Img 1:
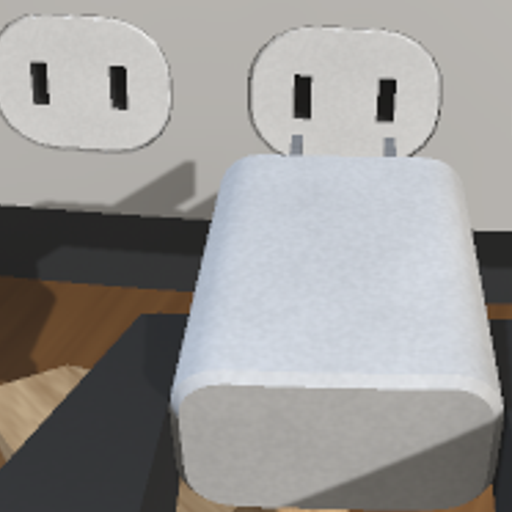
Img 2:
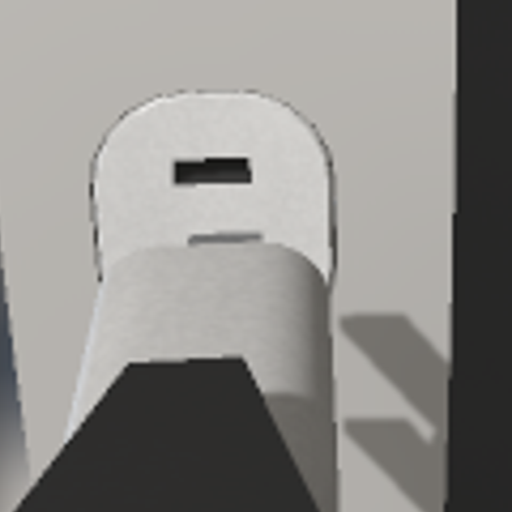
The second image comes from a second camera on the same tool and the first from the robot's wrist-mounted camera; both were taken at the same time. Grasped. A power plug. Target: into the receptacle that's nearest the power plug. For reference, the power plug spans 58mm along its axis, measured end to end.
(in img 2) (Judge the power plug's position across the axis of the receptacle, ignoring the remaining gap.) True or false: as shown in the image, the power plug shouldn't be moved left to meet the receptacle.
False

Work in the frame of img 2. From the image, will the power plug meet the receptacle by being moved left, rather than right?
Yes

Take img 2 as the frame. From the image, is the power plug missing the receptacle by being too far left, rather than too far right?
No
